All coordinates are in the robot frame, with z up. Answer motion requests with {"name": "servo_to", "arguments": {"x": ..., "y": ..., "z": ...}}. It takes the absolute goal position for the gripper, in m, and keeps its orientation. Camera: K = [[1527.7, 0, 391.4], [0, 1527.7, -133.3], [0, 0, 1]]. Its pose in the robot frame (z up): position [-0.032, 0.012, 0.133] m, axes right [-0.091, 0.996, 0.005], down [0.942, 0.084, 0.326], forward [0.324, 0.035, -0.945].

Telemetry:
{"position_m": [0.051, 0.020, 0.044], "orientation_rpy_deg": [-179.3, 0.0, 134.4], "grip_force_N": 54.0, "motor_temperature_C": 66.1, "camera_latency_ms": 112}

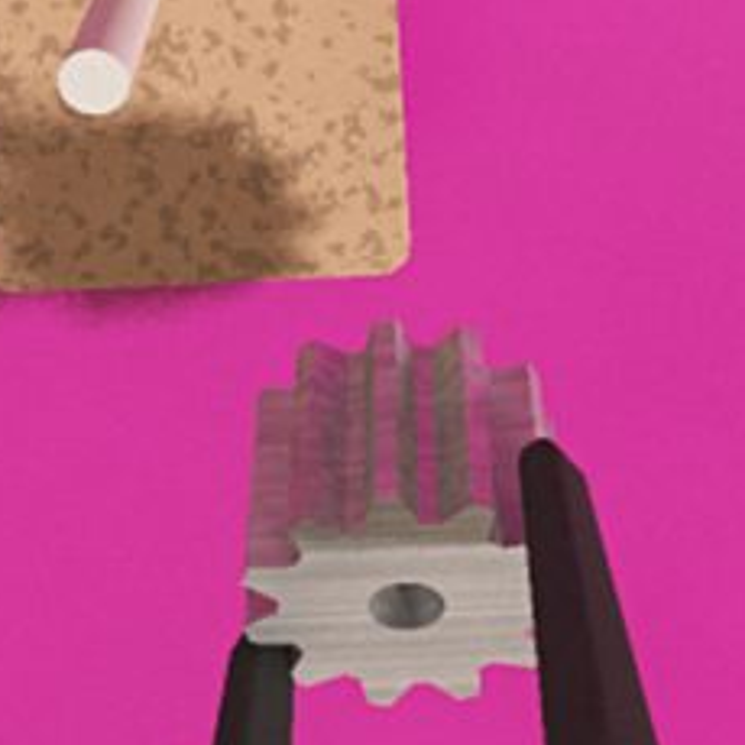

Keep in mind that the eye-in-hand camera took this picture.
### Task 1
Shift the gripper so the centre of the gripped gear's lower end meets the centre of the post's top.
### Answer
{"name": "servo_to", "arguments": {"x": 0.024, "y": -0.006, "z": 0.042}}
